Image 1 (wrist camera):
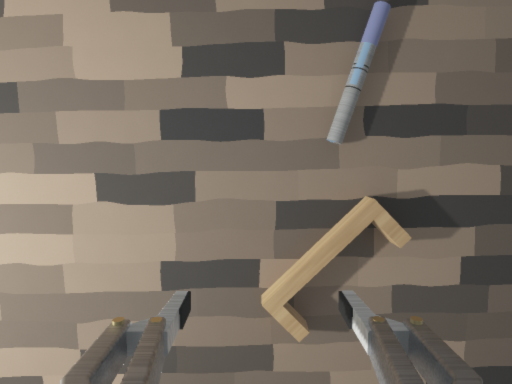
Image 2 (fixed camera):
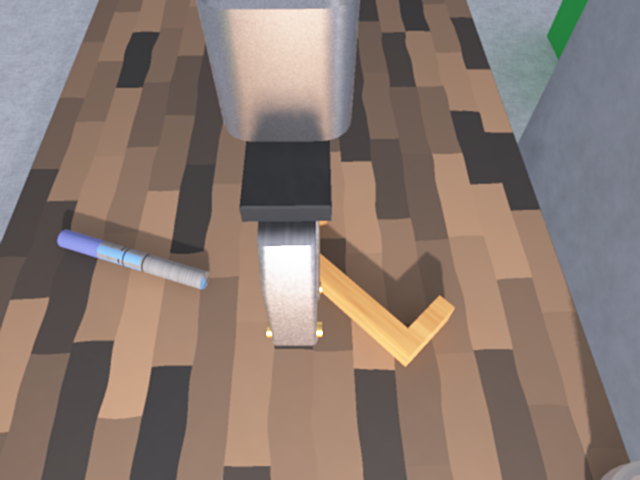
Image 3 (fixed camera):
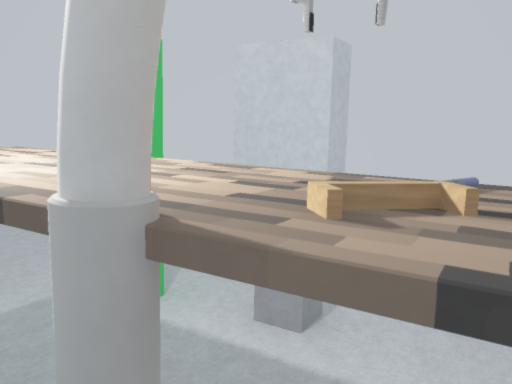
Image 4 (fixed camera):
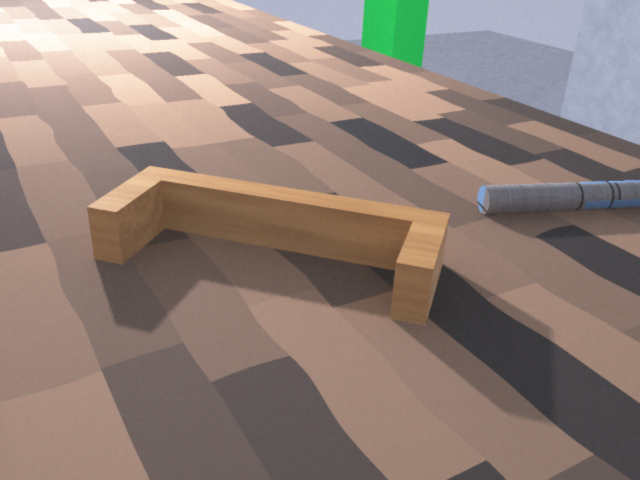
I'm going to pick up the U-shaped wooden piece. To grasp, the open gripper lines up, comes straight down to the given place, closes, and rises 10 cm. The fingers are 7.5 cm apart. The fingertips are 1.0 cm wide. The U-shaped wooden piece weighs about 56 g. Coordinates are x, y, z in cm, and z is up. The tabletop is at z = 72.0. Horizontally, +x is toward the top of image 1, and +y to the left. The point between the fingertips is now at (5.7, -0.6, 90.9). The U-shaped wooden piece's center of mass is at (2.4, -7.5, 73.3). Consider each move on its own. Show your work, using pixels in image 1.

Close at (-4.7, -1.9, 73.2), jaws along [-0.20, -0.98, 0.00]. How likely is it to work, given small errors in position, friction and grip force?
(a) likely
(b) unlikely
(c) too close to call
Open fingertips: (236, 318) and (305, 332)
Their height above the table: 1.2 cm
Way in: clear.
The fingers overlap it by 1.5 cm from their tips.
They only catch its edge, so the first finger pushes it aside.
Answer: b

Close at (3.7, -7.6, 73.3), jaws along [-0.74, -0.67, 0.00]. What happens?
Open fingertips: (302, 222) and (350, 274)
Their height above the table: 1.3 cm
Way in: clear.
The fingers overlap it by 1.3 cm from their tips.
Width at the pads: 1.4 cm
Once gripped, the pads press on it head-on.
Weight: about 56 g
Center of mass: (326, 260), 1.3 cm horizontally from the middle of where it's gripped
The pads can hold that.
Answer: It's held firmly, and lifts cleanly.
